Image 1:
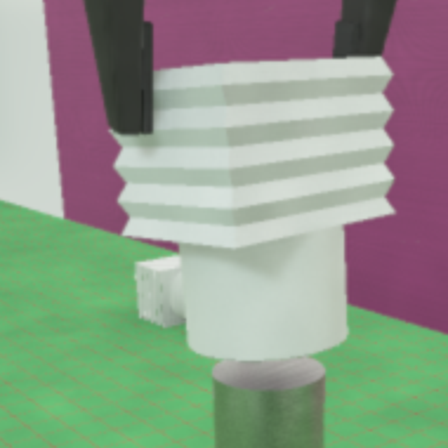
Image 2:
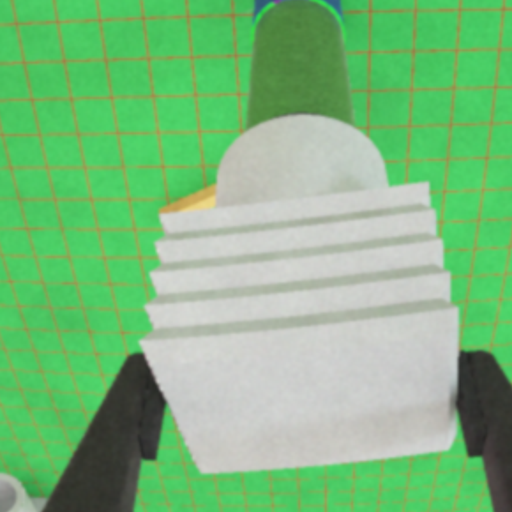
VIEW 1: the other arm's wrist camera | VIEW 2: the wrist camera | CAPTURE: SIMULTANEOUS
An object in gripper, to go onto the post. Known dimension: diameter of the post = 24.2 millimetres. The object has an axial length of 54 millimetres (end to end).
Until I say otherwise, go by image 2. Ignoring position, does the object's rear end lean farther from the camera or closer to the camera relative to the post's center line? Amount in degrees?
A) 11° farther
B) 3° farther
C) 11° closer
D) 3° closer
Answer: B
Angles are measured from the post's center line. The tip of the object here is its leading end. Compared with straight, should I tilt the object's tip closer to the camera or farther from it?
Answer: Farther from the camera.
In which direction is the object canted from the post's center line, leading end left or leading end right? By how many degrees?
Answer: Left, 1°
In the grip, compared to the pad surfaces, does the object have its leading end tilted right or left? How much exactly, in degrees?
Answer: Left, 1°
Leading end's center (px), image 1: [267, 338]
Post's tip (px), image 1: [268, 370]
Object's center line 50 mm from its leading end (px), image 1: [251, 89]
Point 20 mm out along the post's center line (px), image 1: [266, 278]
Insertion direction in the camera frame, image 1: [0.02, 0.94, 0.35]
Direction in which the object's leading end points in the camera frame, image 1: [0.07, 0.95, 0.31]
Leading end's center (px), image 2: [301, 183]
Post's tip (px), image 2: [301, 162]
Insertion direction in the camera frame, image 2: [0.00, -0.49, 0.87]
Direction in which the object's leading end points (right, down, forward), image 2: [-0.02, -0.54, 0.84]
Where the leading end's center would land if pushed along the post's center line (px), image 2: [301, 162]
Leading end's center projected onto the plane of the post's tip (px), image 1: [268, 370]
